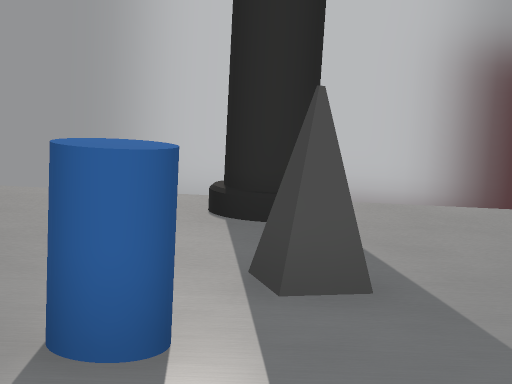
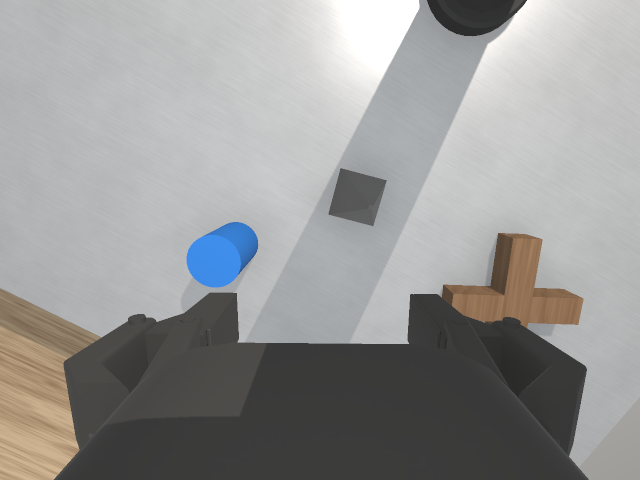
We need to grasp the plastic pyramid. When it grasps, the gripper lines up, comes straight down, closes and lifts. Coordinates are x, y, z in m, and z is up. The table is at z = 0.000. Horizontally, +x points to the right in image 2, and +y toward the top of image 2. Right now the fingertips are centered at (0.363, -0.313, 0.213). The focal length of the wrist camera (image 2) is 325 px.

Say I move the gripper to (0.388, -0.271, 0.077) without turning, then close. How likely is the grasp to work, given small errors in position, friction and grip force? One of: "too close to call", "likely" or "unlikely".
likely

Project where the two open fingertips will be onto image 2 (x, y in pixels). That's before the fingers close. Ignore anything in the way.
(314, 189) and (400, 189)

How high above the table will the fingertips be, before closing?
0.077 m
